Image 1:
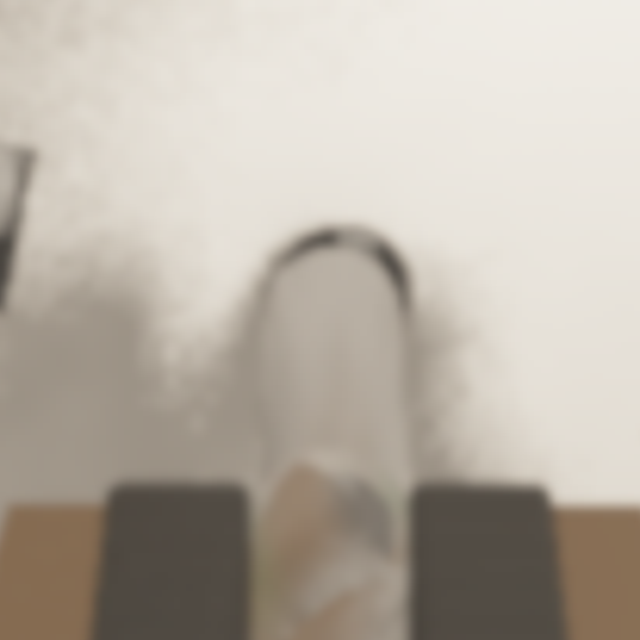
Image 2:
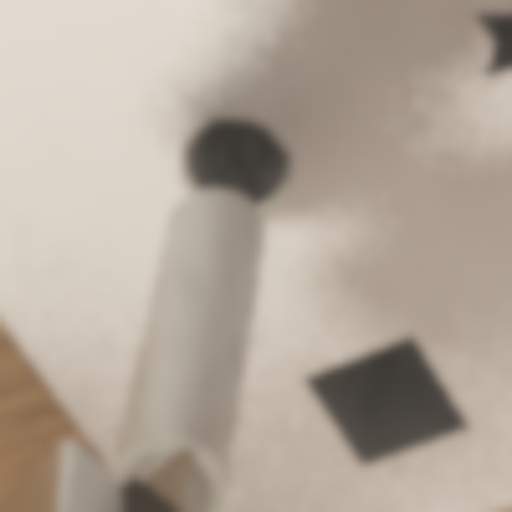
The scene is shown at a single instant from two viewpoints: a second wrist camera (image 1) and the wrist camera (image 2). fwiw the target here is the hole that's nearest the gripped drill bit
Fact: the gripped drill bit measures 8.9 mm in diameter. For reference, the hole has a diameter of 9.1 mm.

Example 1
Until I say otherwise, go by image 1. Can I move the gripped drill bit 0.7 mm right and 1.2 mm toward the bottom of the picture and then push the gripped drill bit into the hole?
No. Swing the gripped drill bit's rear end 4° toward the top of the picture, pivoting on its leading end. Then make that move, and push it straight in.
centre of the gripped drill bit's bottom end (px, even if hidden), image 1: (333, 307)
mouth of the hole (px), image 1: (342, 295)
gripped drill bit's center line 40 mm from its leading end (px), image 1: (330, 547)
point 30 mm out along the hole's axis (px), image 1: (344, 424)
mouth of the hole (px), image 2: (235, 167)
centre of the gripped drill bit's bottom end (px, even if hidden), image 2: (217, 227)
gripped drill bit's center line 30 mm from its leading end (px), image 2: (179, 427)
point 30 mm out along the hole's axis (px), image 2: (181, 367)
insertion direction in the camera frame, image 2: [0.17, -0.68, 0.71]
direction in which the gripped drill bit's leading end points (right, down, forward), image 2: [0.12, -0.65, 0.75]
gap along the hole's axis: 7.7 mm
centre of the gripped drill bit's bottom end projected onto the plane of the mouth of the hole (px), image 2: (230, 179)
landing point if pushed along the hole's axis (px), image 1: (332, 279)
